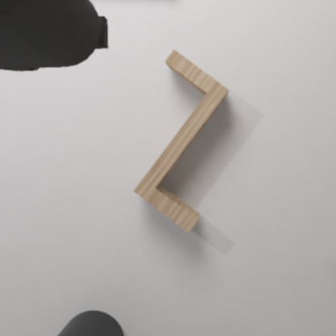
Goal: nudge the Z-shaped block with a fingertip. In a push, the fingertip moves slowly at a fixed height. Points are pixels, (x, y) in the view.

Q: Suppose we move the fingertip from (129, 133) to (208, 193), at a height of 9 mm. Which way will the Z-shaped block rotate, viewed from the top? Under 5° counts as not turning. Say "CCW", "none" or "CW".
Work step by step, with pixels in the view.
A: In the view, it goes mostly right.
The center of mass is at (182, 140).
The push's line passes below the center of mass.
Pushing right, below the center of mass, turns it counterclockwise.
Answer: CCW
